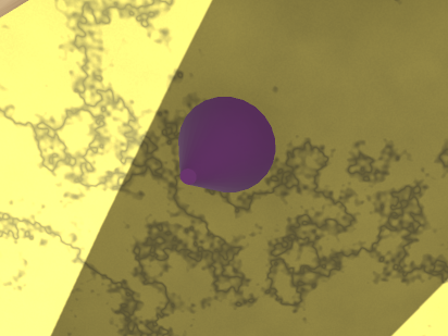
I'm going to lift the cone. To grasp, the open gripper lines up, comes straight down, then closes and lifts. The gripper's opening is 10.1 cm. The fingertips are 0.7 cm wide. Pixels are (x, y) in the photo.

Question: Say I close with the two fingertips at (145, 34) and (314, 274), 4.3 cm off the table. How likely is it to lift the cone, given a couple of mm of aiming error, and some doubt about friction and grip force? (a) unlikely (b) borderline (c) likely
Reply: a
